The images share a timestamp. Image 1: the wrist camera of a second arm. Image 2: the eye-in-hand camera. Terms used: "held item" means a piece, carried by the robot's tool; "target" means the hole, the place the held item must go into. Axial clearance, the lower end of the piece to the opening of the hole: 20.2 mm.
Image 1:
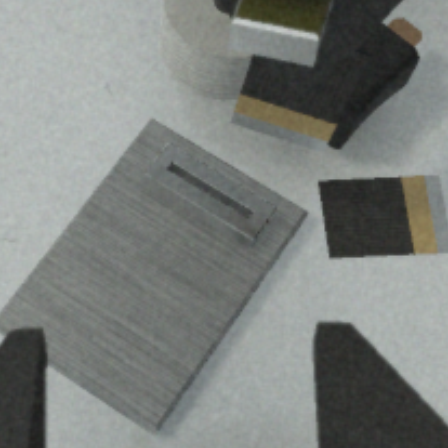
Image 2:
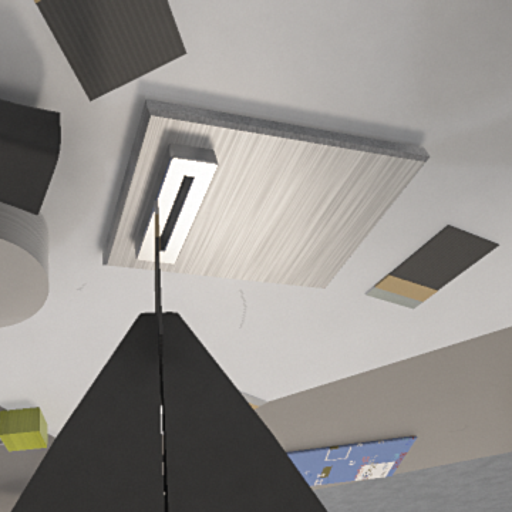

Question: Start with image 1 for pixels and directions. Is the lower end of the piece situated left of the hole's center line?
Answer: No
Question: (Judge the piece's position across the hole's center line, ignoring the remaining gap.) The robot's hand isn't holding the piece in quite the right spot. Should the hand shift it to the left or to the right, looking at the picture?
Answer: It should shift it to the left.
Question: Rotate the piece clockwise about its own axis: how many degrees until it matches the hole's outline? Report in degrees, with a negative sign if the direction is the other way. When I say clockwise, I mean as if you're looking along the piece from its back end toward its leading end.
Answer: 16
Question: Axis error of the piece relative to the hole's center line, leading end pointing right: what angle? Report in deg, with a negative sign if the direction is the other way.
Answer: -2
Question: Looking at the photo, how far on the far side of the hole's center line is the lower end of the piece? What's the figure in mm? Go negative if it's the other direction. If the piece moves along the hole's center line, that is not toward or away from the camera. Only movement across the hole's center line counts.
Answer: 6.2
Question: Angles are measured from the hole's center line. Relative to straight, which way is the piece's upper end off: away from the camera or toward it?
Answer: Its upper end is off away from the camera.
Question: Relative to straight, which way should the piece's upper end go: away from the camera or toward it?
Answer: Its upper end should go toward the camera.
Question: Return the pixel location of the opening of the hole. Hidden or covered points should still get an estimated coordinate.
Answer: [210, 189]
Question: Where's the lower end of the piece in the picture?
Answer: [276, 136]
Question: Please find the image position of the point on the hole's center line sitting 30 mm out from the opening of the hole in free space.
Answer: [227, 121]
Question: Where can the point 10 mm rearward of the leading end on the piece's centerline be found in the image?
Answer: [288, 108]
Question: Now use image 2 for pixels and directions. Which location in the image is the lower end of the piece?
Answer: [156, 244]
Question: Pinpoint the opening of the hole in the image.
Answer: [173, 216]
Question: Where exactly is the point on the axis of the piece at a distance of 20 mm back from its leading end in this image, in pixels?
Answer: [158, 320]
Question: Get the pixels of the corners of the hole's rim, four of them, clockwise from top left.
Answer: [184, 176], [194, 177], [164, 251], [155, 250]
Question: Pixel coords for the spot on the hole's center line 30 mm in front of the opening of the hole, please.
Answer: [191, 313]
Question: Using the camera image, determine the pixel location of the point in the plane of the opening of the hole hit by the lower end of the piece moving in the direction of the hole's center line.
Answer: [146, 180]
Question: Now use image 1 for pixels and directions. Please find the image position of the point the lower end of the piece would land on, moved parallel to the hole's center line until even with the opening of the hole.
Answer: [261, 181]
